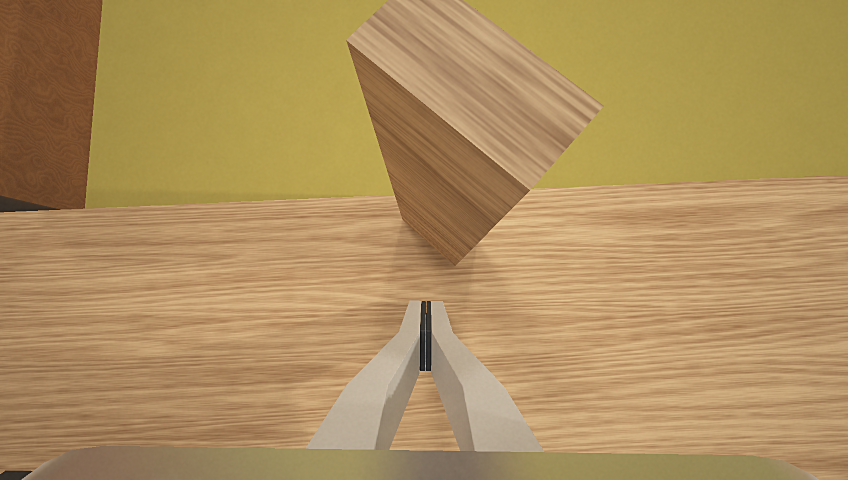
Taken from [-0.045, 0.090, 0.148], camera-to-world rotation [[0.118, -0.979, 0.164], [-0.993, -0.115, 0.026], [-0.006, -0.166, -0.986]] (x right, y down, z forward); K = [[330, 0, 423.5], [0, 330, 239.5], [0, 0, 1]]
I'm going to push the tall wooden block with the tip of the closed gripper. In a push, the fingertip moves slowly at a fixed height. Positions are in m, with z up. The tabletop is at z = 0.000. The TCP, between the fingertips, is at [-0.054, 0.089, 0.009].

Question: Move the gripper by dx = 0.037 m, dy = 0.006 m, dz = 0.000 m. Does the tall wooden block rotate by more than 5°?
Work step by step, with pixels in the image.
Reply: The push goes from [425, 317] to [421, 229].
In the image, it goes mostly up.
The center of mass is at [447, 194]. Projected to the push's height, it's at [440, 226].
The push's line passes left of the center of mass.
Pushing up, left of the center of mass, turns it clockwise.
Answer: Yes.

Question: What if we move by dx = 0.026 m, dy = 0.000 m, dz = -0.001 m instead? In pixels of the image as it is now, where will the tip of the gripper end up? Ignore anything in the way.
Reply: [432, 256]

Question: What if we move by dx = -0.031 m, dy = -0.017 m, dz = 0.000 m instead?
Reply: [458, 402]
